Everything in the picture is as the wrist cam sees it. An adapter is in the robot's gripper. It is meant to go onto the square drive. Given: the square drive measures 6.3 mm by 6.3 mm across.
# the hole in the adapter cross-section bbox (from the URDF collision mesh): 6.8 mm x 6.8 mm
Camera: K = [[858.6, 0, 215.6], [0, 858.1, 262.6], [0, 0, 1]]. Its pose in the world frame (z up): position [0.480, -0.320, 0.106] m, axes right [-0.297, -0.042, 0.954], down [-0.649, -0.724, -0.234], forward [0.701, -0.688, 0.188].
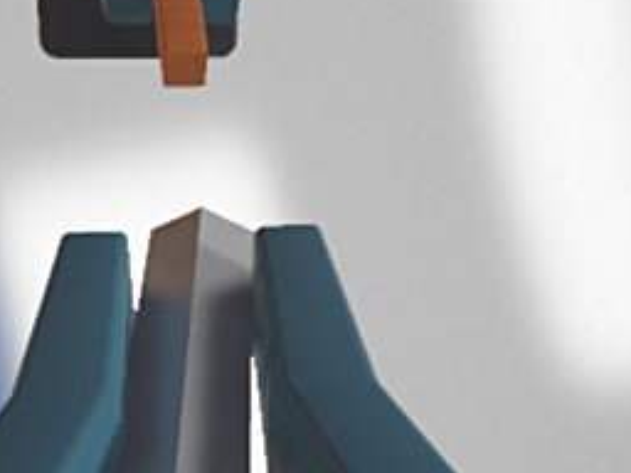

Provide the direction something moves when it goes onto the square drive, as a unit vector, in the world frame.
[0.96, 0.20, 0.20]
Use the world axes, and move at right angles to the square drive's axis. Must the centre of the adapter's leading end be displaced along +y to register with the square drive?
Yes
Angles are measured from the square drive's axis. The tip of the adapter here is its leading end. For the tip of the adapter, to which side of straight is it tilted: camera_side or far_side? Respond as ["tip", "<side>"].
["tip", "far_side"]
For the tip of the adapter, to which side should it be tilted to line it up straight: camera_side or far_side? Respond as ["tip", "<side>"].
["tip", "camera_side"]
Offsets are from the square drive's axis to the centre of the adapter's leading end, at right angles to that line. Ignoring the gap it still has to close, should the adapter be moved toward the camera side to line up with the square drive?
Yes
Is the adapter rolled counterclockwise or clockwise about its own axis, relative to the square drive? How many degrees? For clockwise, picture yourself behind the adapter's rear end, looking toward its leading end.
5° counterclockwise
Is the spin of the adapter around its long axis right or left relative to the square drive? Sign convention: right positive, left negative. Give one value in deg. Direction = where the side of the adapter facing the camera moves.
-5
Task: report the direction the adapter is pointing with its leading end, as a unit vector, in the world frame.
[0.94, -0.07, 0.34]
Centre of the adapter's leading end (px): [202, 252]
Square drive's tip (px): [184, 70]
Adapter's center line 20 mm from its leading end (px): [192, 365]
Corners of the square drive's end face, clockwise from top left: [163, 53], [208, 53], [204, 86], [162, 87]
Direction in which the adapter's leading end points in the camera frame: [0.04, -0.64, 0.77]
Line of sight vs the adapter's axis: 39°
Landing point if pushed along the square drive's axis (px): [183, 91]
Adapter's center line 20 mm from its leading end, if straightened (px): [219, 391]
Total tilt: 17°
